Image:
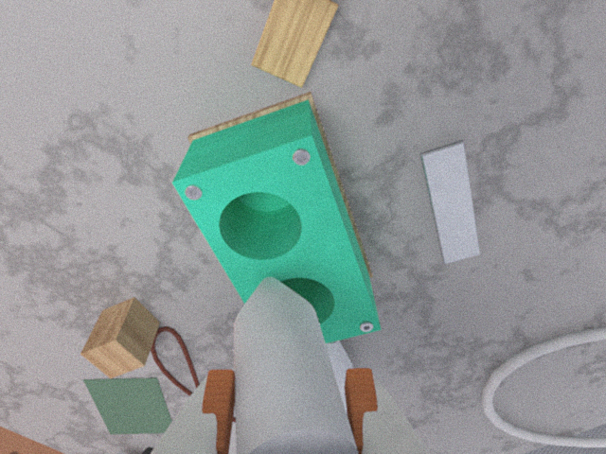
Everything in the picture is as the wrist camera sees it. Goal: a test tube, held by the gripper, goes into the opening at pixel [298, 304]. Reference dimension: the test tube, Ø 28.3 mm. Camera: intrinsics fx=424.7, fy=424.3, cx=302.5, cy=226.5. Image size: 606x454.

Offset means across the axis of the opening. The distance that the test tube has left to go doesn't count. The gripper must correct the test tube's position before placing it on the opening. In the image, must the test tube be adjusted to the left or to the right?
To the right
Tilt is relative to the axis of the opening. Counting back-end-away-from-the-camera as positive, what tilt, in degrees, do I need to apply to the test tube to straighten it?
9 degrees
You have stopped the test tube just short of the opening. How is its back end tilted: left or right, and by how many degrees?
Right, 8°
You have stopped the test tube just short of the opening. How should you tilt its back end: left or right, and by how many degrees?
Left, 8°
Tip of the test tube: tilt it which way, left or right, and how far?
8° to the right
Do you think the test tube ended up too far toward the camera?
Yes
